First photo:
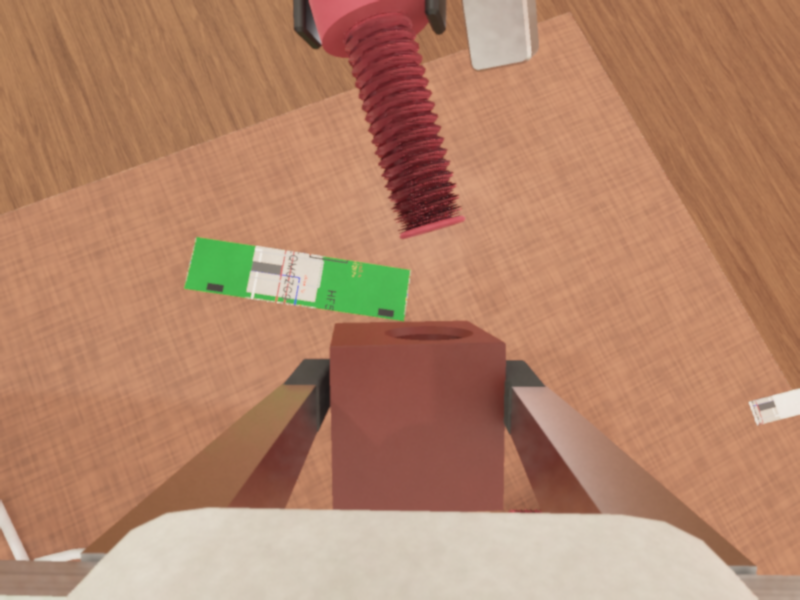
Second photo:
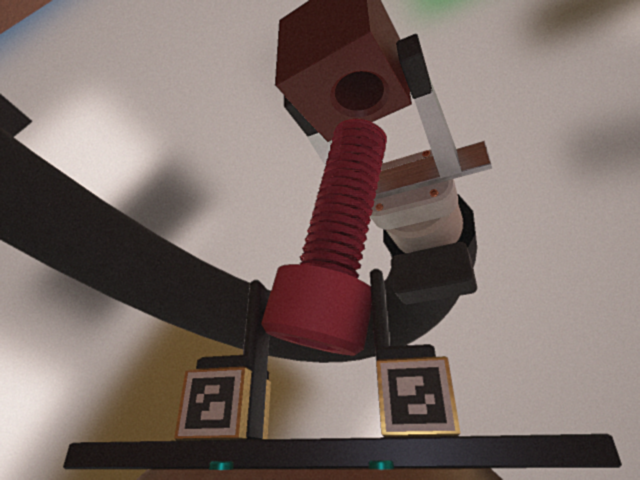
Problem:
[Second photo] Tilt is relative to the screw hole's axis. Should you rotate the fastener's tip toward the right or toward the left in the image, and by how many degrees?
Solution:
Toward the left, 15.1°
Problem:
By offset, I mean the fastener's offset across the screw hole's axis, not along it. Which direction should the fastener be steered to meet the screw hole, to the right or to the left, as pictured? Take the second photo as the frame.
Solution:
It should be steered to the right.
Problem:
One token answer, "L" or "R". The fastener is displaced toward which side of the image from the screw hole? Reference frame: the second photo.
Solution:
L
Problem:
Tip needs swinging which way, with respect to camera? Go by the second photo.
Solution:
Away from the camera.
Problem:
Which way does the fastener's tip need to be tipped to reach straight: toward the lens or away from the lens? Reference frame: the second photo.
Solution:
Away from the lens, by 5.0°.
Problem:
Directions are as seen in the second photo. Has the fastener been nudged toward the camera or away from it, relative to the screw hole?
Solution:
Toward it
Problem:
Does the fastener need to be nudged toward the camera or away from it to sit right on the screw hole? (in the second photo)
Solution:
Away from it
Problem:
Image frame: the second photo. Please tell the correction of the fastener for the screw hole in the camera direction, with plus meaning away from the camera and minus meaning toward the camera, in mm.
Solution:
+7 mm
